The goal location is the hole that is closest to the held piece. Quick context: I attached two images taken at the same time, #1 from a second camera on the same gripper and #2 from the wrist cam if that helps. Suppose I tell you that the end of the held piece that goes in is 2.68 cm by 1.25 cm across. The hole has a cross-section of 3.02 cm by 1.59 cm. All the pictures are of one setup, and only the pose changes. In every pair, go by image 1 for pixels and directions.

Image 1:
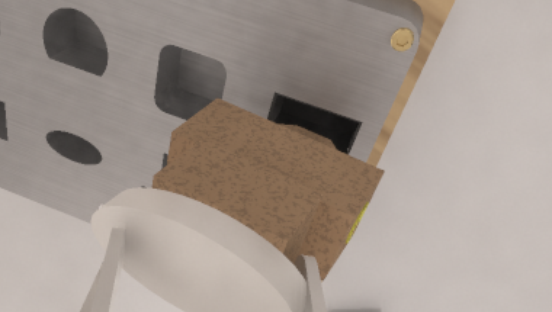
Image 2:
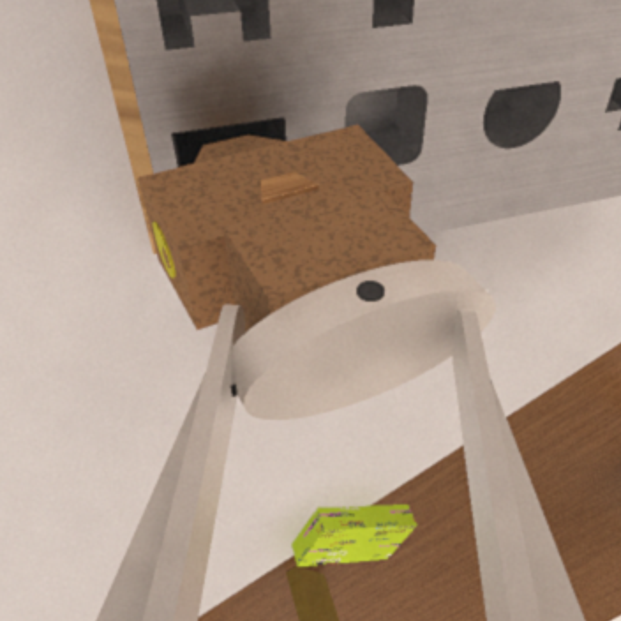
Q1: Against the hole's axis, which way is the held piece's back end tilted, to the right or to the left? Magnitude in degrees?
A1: left, 9 degrees

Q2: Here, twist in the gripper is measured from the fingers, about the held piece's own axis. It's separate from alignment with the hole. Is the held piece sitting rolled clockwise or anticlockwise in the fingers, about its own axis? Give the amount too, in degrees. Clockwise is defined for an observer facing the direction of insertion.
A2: 0 degrees
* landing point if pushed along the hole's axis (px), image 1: [312, 137]
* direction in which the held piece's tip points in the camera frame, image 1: [0.48, -0.54, 0.70]

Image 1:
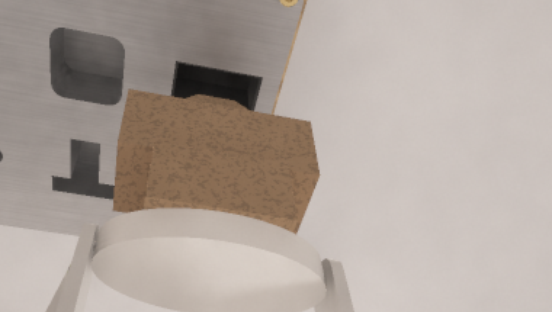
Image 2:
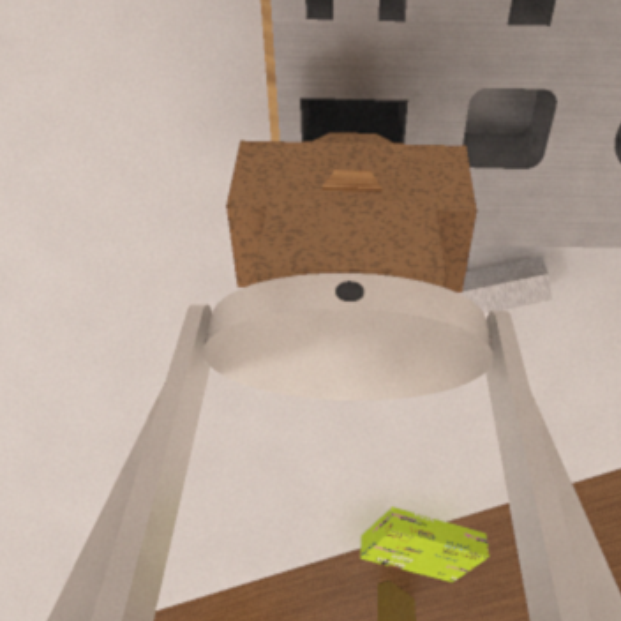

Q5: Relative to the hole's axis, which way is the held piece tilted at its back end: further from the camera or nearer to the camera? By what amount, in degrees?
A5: 0 degrees

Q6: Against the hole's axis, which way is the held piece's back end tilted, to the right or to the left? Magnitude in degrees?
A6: 0 degrees

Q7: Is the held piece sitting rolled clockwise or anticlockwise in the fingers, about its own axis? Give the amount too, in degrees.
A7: 0 degrees
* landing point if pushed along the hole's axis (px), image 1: [215, 92]
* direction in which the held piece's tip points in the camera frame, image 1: [0.01, -0.71, 0.71]
